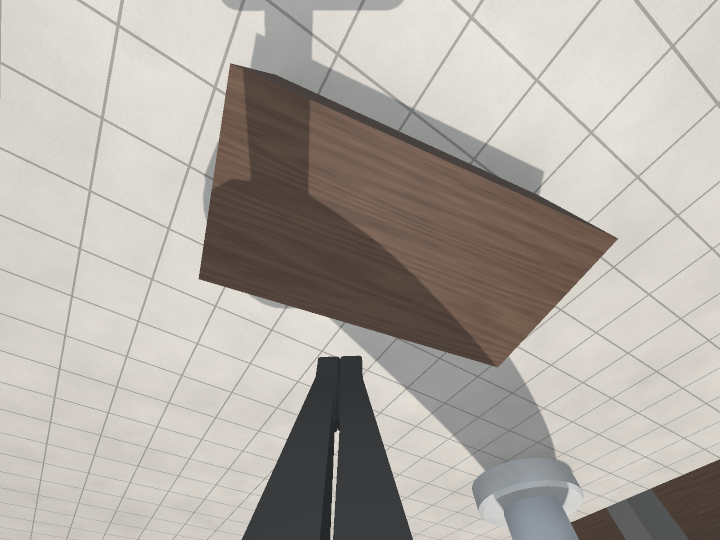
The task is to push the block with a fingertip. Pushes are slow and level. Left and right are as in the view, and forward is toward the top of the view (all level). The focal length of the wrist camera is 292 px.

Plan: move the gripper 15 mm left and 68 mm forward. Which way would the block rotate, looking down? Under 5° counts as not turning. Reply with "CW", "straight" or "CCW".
CW
